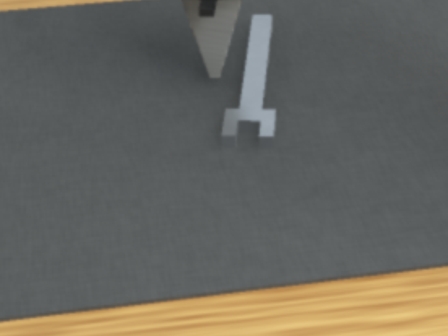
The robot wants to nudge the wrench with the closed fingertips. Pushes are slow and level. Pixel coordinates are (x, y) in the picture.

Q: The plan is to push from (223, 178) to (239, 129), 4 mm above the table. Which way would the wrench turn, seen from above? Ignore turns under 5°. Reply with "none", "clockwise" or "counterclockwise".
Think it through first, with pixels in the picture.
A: In the picture, it goes mostly up.
The center of mass is at (254, 80).
The push's line passes through the center of mass.
Pushing up, through the center of mass, slides it with almost no turn.
Answer: none
